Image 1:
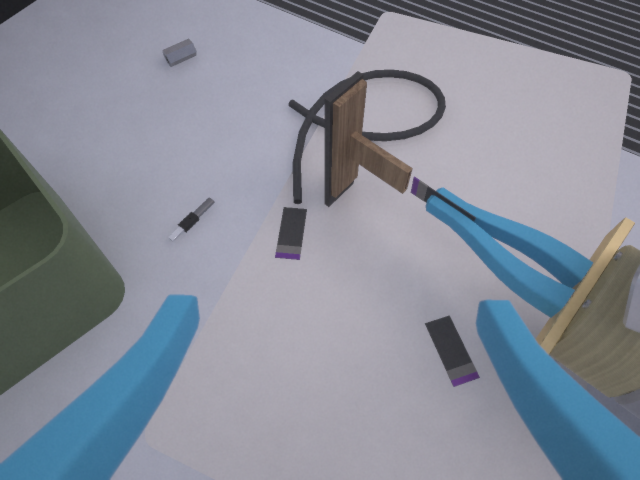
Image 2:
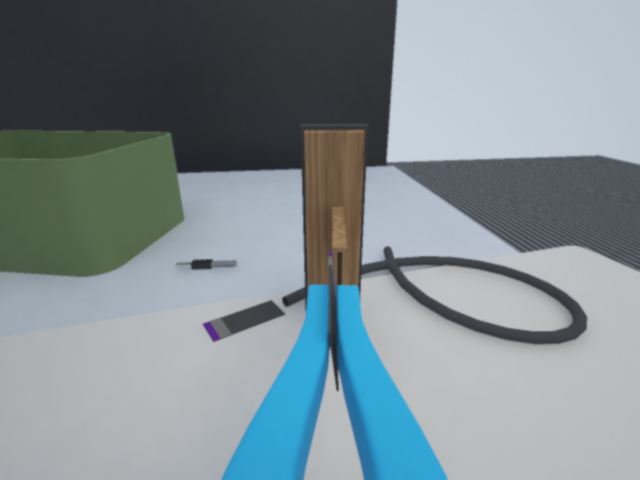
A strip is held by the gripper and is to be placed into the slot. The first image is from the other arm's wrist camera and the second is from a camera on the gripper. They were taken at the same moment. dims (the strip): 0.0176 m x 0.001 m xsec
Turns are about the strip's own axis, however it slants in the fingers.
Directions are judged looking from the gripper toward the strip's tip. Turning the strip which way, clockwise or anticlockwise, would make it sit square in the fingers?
clockwise
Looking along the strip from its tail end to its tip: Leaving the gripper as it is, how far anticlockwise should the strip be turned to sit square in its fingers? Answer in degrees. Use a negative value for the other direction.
-7
